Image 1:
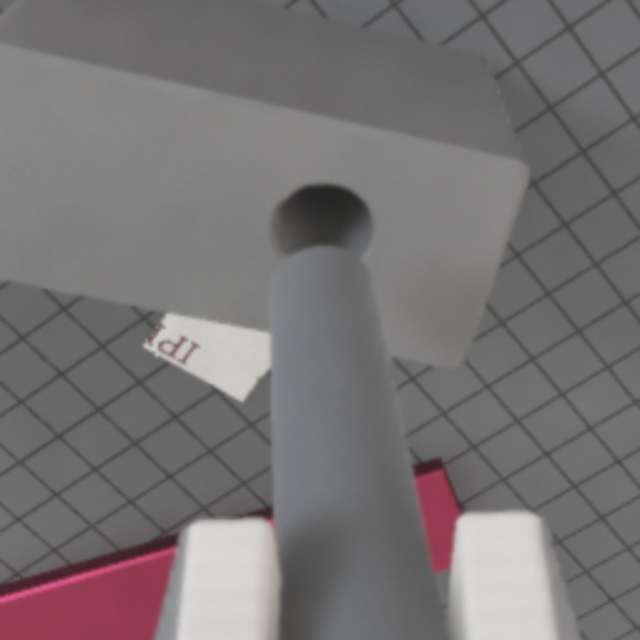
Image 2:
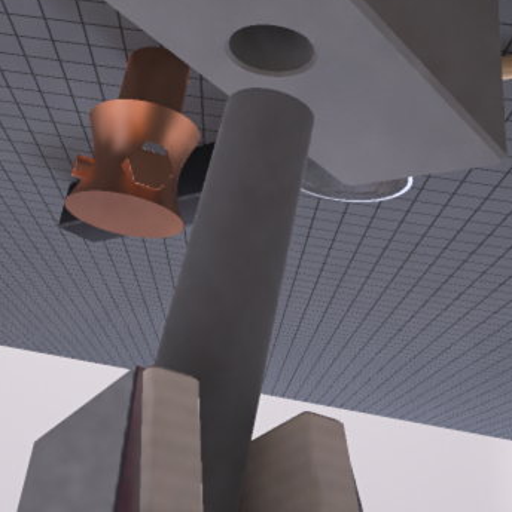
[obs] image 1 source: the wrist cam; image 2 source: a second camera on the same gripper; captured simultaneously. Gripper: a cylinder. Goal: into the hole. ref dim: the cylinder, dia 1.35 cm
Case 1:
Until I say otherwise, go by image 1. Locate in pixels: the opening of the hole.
[323, 230]

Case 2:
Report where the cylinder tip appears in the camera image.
[321, 292]

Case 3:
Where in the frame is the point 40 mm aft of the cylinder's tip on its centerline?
[349, 531]

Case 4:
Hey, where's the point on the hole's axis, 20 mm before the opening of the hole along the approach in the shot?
[320, 315]

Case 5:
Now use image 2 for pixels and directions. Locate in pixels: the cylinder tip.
[270, 113]

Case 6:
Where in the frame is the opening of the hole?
[270, 52]

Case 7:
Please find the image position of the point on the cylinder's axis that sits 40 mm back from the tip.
[204, 386]

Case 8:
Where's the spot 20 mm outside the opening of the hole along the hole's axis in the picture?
[254, 163]

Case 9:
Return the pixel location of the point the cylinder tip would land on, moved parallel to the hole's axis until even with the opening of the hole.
[279, 47]

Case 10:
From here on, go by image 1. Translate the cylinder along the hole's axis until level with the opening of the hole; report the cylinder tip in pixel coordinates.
[323, 243]

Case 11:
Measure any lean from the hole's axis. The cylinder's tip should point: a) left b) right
b

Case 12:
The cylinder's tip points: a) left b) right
a

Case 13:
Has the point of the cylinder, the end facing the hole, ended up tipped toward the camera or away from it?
Away from it

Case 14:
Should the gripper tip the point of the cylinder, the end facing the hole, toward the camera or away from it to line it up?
Toward the camera

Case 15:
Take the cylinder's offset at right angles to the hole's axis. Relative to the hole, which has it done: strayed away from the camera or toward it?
away
